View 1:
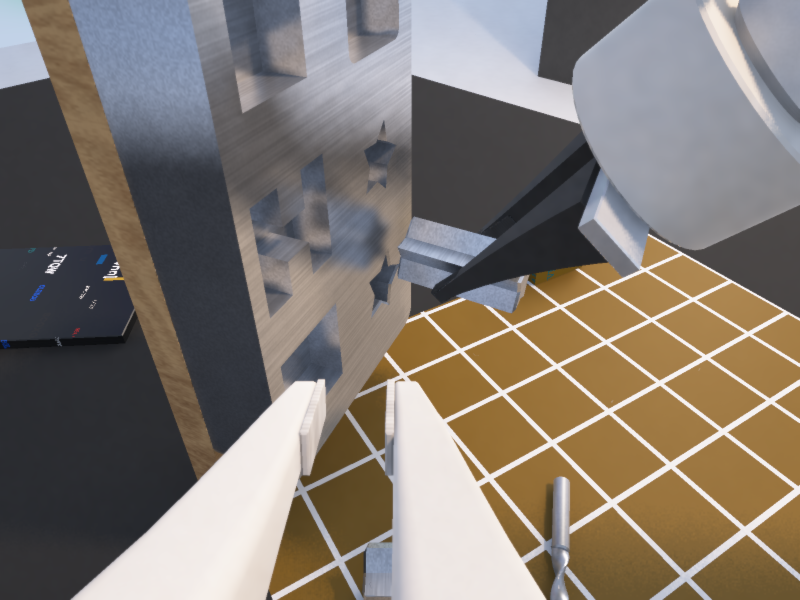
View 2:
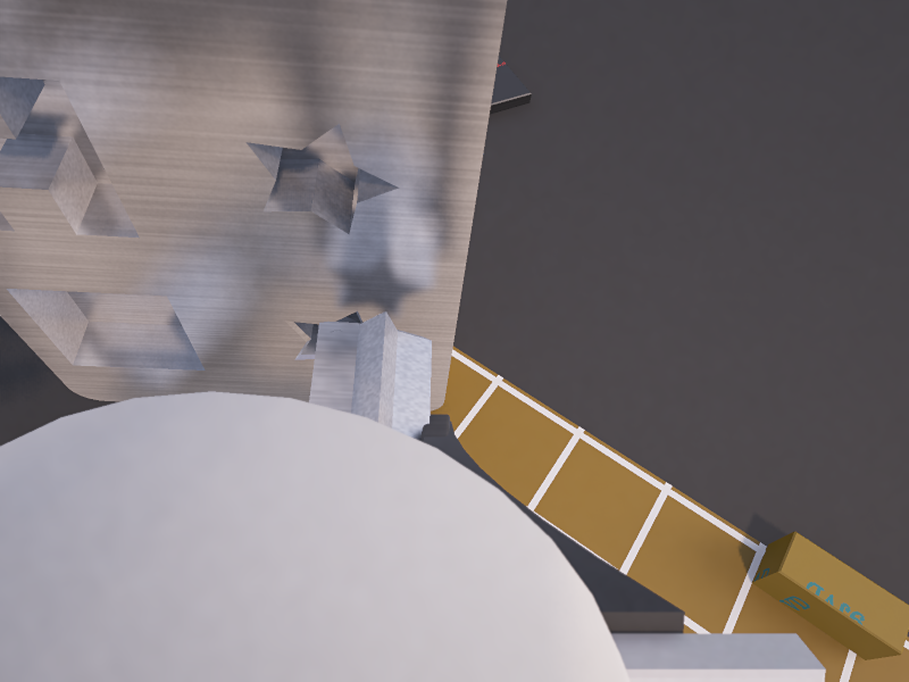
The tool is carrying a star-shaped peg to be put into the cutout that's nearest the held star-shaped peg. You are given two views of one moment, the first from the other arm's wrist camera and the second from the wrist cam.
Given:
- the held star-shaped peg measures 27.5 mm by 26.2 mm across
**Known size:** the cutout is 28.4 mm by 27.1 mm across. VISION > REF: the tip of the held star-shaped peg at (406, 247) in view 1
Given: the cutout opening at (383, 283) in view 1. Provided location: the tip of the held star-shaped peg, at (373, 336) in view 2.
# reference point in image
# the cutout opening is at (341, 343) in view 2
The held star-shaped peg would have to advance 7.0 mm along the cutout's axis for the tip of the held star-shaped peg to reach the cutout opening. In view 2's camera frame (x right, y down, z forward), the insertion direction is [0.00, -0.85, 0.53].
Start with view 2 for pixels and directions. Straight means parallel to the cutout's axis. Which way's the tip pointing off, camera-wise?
Toward the camera.
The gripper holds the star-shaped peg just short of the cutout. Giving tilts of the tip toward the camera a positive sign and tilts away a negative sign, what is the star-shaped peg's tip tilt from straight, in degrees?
+3°
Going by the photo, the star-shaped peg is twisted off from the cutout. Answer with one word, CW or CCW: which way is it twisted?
CCW
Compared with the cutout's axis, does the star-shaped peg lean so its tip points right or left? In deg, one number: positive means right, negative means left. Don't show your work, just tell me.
0
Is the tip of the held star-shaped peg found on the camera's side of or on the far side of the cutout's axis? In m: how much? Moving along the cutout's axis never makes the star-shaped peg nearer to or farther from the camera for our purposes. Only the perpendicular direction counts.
Camera's side, 0.0165 m
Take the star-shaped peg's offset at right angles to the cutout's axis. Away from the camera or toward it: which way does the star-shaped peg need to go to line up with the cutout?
away
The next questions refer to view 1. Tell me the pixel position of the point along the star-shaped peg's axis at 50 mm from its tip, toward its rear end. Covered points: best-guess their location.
(517, 279)
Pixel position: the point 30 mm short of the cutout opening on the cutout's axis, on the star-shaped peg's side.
(446, 300)
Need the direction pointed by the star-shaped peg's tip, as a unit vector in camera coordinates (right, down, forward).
[-0.91, -0.29, 0.31]
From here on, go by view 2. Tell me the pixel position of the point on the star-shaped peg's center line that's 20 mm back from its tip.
(367, 411)
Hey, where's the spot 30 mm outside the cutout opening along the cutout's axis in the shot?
(329, 446)
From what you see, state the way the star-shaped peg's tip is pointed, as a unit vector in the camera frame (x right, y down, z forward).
[0.01, -0.88, 0.48]
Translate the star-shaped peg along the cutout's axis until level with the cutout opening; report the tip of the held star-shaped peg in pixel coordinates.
(375, 312)
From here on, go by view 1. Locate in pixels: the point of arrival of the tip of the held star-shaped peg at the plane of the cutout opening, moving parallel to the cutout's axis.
(392, 243)
